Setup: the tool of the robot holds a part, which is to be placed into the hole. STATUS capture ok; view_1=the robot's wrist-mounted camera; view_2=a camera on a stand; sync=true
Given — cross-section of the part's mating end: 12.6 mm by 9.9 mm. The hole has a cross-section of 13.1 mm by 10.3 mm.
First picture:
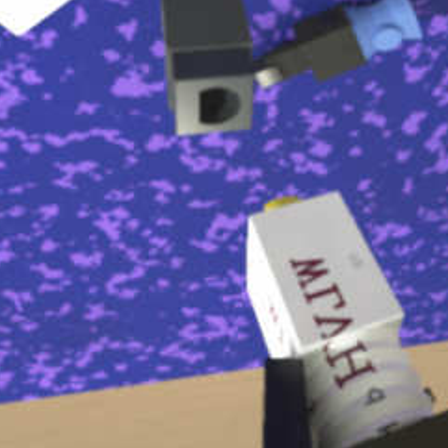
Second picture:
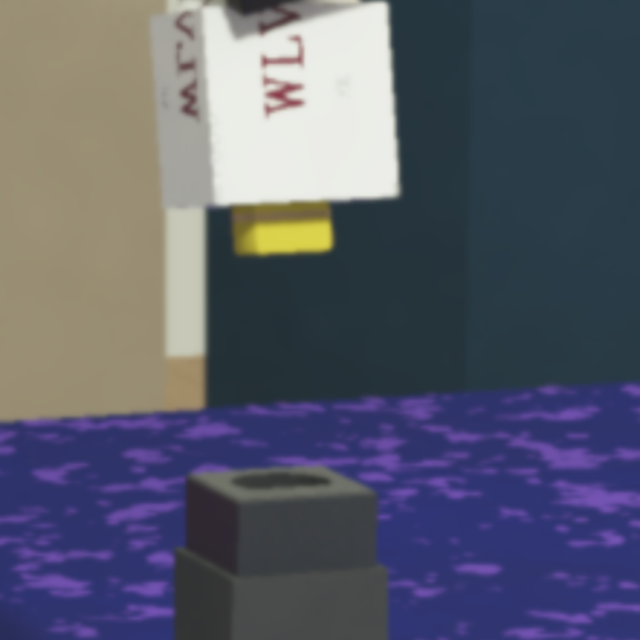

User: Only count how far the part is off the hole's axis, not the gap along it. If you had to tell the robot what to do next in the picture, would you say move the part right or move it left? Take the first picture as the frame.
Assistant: I'd say move it left.
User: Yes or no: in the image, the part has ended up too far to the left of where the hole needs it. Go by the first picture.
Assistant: No
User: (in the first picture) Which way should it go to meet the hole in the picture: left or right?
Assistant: Left
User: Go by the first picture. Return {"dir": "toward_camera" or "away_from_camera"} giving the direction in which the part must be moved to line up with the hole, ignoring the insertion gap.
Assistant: {"dir": "toward_camera"}
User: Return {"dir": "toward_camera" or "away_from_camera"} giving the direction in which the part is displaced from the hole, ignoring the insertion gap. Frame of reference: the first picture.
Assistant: {"dir": "away_from_camera"}
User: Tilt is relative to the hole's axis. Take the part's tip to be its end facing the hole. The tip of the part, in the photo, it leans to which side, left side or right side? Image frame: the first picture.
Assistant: left
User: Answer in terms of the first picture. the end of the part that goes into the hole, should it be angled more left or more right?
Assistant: right
